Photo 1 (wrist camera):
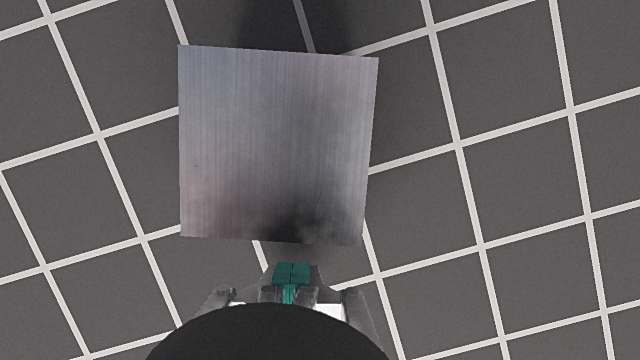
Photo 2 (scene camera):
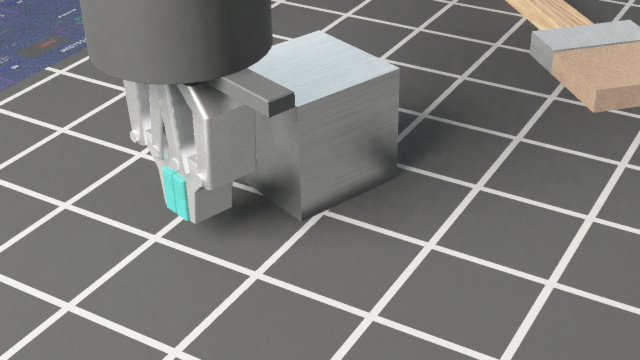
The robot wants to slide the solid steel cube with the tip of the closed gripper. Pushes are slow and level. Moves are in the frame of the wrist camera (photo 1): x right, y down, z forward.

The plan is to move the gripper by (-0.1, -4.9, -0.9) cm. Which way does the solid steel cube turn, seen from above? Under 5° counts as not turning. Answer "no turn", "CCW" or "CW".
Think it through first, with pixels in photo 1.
The push goes from (293, 285) to (288, 164).
In photo 1, it goes mostly up.
The center of mass is at (284, 143). Projected to the push's height, it's at (288, 140).
The push's line passes through the center of mass.
Pushing up, through the center of mass, slides it with almost no turn.
Answer: no turn

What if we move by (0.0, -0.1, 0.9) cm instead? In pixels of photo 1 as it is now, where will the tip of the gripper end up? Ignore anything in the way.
(294, 276)

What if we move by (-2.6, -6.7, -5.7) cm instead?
(169, 82)

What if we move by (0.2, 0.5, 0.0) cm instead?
(297, 297)
